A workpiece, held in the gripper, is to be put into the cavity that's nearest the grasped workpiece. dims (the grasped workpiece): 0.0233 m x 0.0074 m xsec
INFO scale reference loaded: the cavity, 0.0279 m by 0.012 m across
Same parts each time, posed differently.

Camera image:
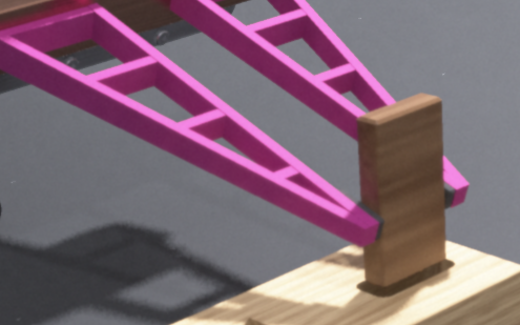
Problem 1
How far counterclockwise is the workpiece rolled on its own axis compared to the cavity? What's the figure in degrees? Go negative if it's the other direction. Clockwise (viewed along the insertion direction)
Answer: 0

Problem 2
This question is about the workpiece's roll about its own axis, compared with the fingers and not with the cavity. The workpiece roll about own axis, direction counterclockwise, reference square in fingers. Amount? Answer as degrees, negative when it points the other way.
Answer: 0

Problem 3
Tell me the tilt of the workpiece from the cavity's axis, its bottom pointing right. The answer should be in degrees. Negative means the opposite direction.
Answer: 0

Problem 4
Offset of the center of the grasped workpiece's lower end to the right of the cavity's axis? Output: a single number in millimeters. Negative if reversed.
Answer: 0.0

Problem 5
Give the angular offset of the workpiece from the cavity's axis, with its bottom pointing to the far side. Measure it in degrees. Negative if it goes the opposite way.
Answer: 0

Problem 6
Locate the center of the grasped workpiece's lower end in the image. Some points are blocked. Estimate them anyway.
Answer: (406, 271)

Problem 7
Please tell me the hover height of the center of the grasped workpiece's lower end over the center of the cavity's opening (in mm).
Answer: 1.0

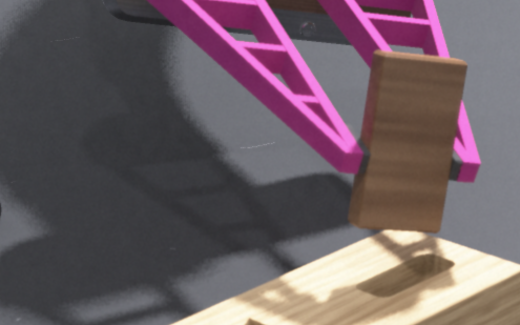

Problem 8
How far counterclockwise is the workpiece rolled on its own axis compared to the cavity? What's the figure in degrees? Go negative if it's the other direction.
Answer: -22

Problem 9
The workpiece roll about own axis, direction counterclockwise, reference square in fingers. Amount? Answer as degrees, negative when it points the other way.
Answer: 0

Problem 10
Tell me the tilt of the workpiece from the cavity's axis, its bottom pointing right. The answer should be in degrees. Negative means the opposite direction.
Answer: -11

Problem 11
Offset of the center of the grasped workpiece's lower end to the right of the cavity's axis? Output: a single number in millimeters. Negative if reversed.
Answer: -2.7

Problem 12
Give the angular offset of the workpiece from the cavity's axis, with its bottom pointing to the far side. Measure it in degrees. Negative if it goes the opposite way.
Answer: -12

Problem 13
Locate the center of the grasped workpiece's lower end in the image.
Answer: (393, 228)

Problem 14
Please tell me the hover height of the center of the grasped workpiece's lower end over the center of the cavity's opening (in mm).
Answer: 11.6

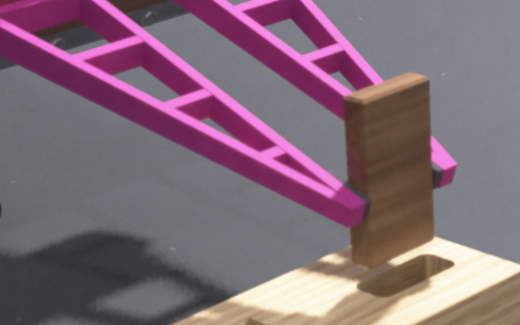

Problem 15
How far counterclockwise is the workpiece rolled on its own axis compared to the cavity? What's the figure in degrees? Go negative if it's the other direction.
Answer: 0

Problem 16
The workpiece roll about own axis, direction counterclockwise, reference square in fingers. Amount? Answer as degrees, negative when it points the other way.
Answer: 0

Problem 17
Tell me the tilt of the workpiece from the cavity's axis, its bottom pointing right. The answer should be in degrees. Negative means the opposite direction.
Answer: 0

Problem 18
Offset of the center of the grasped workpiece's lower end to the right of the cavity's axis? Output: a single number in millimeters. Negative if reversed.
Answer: -2.9

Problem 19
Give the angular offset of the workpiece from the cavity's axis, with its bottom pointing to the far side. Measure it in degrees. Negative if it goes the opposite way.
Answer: 0

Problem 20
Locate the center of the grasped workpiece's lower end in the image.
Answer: (393, 252)

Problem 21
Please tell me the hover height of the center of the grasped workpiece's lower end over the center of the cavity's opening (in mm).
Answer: 6.8

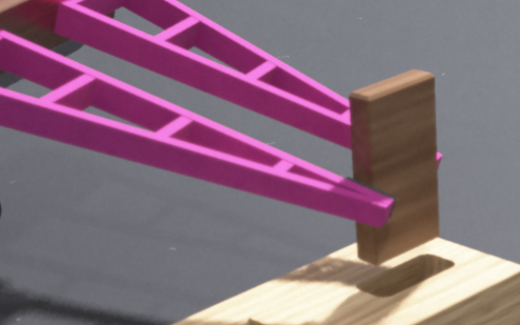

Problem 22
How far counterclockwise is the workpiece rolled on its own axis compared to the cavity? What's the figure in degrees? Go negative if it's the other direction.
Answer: 0

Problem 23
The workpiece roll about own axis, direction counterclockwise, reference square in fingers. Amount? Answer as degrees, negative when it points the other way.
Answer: -22

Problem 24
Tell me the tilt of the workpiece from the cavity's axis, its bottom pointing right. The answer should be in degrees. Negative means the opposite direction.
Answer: 0

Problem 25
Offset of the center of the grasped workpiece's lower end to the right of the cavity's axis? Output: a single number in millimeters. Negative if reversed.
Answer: -1.5

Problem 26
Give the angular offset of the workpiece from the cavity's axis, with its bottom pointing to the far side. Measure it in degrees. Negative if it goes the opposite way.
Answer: 0

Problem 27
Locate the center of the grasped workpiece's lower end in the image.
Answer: (399, 249)

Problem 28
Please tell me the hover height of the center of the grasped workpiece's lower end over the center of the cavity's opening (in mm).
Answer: 7.3

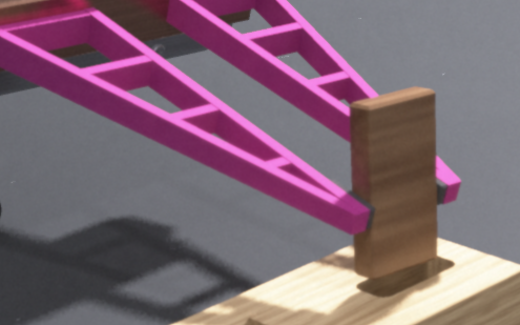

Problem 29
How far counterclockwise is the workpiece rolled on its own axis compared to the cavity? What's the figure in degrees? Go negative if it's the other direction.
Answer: -1

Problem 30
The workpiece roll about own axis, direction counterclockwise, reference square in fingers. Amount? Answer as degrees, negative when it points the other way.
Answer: -1

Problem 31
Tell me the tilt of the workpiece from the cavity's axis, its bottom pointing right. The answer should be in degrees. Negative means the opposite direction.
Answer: -1

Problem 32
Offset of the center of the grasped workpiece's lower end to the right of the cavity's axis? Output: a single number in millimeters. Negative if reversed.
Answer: -2.3

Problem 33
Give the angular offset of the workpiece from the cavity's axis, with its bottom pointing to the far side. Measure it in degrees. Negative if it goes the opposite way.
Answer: -5

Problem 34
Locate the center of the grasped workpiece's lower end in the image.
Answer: (396, 267)

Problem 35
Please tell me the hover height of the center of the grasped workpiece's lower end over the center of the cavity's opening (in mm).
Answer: 3.6
